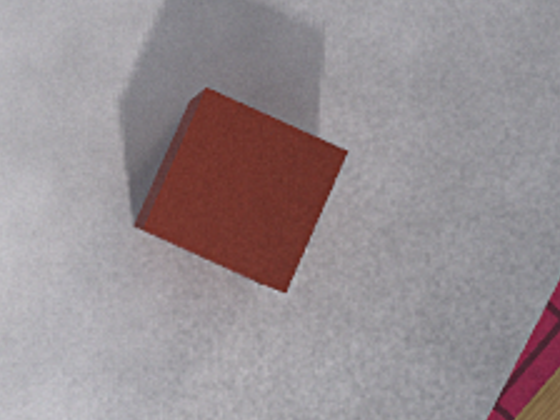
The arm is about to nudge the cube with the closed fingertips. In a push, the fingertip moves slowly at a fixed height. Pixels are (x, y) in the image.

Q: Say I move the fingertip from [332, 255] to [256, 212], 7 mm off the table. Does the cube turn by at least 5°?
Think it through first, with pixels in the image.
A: In the image, it goes mostly left.
The center of mass is at [234, 190]. Projected to the push's height, it's at [226, 191].
The push's line passes through the center of mass.
Pushing left, through the center of mass, slides it with almost no turn.
Answer: No
